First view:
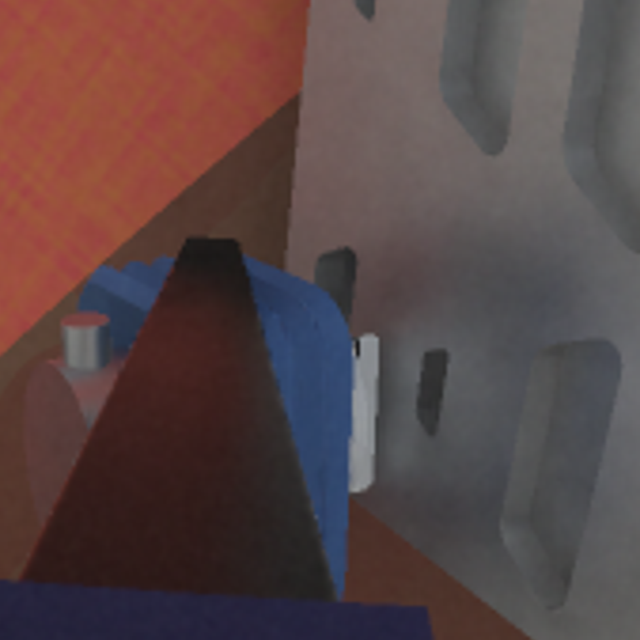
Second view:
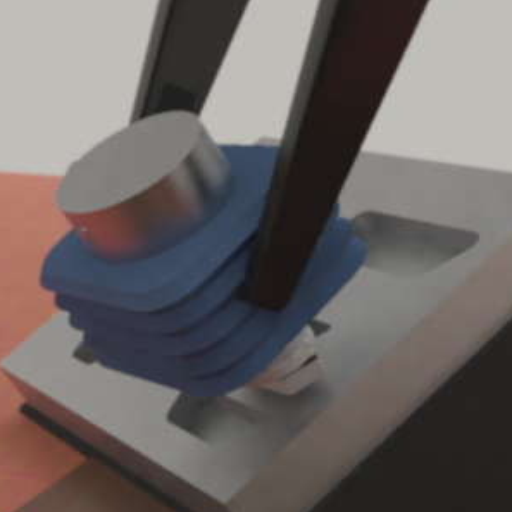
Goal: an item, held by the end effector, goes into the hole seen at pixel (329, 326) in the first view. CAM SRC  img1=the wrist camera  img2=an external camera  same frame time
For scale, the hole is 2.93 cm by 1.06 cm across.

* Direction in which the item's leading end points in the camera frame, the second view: [0.53, 0.74, 0.41]
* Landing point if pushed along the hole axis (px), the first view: [370, 404]
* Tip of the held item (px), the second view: [273, 374]
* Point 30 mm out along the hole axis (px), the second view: [123, 296]
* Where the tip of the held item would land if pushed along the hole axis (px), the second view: [278, 380]
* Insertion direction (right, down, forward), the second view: [0.53, 0.75, 0.40]

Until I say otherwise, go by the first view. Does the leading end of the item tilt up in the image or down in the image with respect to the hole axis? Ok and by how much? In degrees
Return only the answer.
0°

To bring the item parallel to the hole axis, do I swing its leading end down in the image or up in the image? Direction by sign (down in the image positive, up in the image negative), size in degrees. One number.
0

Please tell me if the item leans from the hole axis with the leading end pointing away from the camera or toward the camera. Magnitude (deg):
Toward, 1°

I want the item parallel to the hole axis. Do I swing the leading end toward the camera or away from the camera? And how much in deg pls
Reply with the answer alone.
Away, 1°
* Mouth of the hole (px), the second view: [208, 414]
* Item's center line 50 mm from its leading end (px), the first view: [70, 479]

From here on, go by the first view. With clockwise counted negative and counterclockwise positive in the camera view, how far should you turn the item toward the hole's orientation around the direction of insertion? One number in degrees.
-6°

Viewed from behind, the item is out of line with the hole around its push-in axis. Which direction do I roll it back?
Clockwise
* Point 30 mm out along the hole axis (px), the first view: [167, 357]
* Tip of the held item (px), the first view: [362, 406]

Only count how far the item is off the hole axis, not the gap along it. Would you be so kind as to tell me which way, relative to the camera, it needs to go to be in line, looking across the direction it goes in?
Away from the camera
